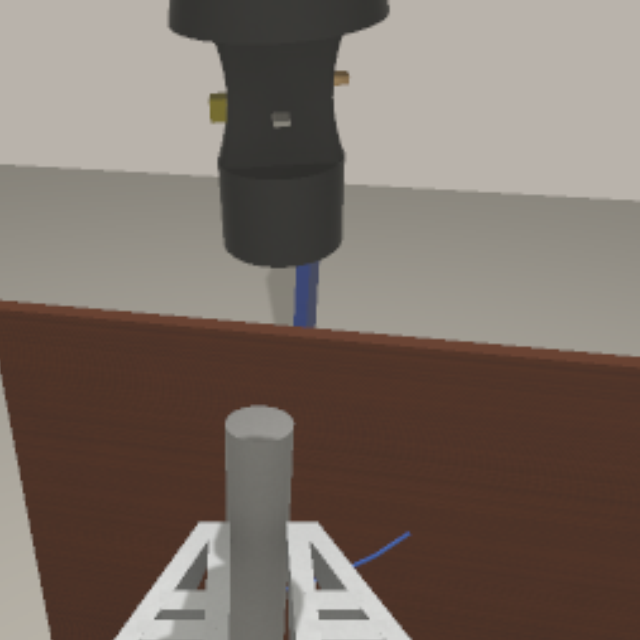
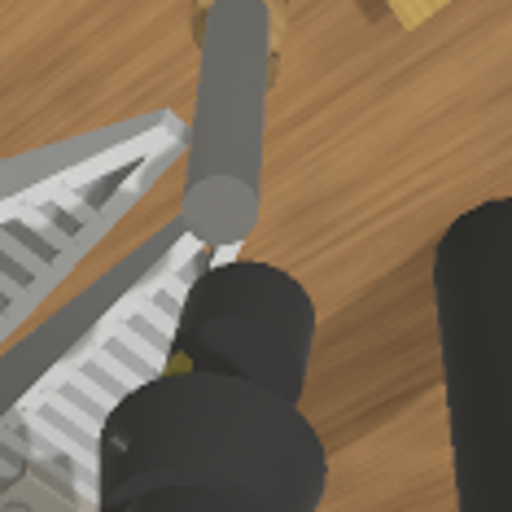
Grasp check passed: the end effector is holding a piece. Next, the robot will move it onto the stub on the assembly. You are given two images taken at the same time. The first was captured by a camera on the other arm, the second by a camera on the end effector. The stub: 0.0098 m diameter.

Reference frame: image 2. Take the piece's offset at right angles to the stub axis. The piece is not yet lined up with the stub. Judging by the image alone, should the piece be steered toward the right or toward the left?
Toward the left
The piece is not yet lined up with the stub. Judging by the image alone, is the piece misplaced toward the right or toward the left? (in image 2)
Toward the right
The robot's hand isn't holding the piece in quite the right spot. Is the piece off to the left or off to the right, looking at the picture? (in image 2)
It's off to the right.
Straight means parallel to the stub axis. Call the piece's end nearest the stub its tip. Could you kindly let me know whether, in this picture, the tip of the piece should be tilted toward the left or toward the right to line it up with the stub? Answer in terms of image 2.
The tip should be tilted toward the left.
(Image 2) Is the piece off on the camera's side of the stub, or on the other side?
the camera's side
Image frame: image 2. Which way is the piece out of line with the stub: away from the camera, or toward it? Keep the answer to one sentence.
It is out of line toward the camera.
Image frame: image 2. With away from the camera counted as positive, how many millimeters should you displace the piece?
1.2 mm
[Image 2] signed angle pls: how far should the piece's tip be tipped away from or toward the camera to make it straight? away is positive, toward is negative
+2°
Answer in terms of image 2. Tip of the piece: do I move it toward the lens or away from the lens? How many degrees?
Away from the lens, 2°
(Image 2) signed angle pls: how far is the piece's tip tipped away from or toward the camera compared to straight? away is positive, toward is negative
-2°
